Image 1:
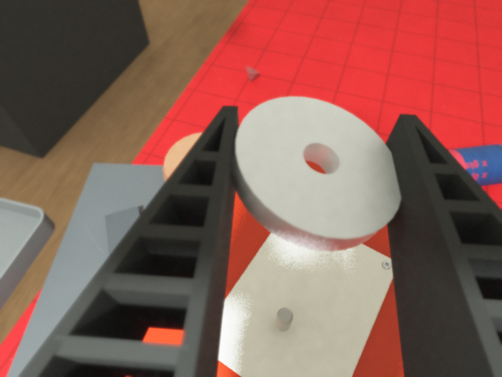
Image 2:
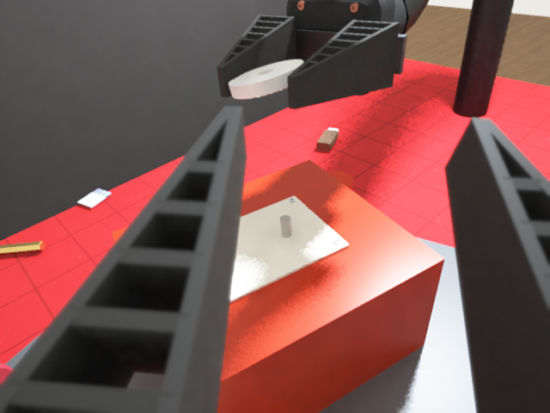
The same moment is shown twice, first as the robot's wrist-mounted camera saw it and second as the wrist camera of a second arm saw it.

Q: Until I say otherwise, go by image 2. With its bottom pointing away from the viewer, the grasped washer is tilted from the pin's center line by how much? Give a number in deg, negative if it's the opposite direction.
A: -8

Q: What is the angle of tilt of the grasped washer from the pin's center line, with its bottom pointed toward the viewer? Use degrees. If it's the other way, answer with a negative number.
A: 8

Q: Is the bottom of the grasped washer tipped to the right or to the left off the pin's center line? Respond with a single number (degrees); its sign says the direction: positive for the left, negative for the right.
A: -11

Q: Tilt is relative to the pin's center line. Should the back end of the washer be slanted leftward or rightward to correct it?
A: It should be slanted rightward.

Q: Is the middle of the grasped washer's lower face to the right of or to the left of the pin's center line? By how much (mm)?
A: left, 3 mm

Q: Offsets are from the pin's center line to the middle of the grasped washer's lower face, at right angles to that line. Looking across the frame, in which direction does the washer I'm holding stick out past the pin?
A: To the left.

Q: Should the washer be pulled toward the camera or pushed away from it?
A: pushed

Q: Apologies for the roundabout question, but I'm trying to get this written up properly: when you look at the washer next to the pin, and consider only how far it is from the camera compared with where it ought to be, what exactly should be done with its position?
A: Move it farther from the camera
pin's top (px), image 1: [285, 315]
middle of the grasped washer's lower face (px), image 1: [310, 175]
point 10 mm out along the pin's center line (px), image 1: [287, 308]
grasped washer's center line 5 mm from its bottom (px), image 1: [318, 162]
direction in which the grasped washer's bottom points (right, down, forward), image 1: [-0.24, 0.54, 0.81]
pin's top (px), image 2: [285, 217]
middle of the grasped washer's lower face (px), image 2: [269, 85]
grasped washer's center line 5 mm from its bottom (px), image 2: [266, 75]
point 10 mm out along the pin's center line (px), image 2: [284, 205]
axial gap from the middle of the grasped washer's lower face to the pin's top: 91 mm
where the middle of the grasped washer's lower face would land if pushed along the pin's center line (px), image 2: [281, 224]
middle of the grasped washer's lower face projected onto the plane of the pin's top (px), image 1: [282, 298]

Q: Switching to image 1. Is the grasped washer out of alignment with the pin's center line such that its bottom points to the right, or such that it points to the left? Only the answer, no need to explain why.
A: left

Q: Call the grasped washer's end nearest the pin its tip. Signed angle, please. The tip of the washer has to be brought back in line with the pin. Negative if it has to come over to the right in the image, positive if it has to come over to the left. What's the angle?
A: -14°

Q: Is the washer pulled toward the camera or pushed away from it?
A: pushed

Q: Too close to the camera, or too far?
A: Too far.
